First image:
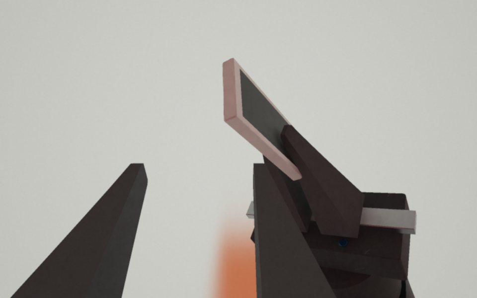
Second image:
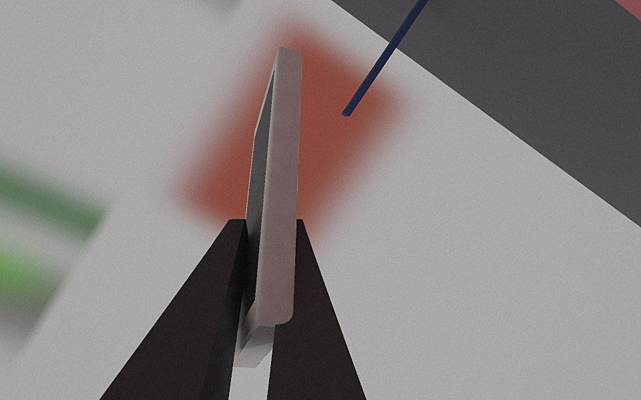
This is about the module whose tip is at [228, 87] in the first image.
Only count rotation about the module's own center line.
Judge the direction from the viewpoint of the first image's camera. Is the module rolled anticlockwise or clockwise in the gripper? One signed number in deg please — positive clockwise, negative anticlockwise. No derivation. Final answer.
-18
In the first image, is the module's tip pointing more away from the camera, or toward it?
toward
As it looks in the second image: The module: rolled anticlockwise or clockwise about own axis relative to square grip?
clockwise
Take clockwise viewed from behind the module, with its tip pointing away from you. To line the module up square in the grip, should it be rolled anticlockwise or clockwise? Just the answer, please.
anticlockwise
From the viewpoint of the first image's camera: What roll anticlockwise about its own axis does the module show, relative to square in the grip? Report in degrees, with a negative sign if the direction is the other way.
+18
